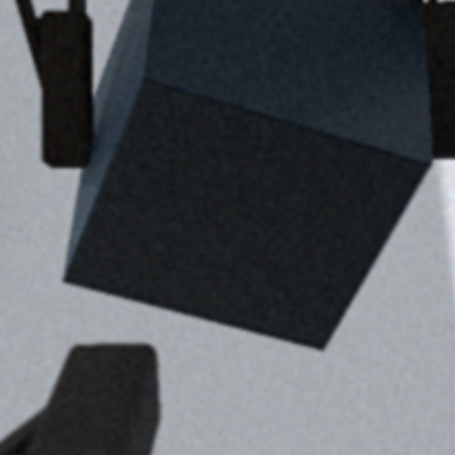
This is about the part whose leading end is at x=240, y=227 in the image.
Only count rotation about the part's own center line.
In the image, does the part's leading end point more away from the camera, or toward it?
toward

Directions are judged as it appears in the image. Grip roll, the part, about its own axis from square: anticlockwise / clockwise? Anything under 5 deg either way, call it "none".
clockwise

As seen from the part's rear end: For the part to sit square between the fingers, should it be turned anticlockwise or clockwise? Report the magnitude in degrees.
clockwise, 23.4 deg

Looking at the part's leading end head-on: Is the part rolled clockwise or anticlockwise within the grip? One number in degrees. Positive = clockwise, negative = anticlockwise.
23.4

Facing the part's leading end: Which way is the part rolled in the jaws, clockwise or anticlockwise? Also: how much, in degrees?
clockwise, 23.4 deg
